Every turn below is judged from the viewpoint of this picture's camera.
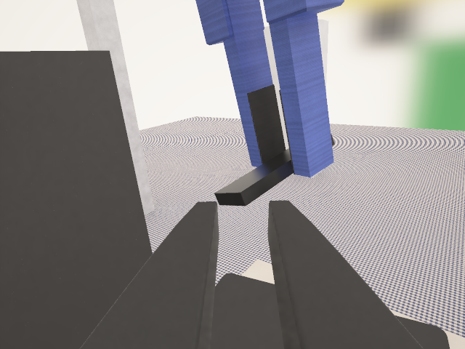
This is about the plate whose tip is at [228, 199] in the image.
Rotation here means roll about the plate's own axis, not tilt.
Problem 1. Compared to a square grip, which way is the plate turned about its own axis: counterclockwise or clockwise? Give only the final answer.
counterclockwise
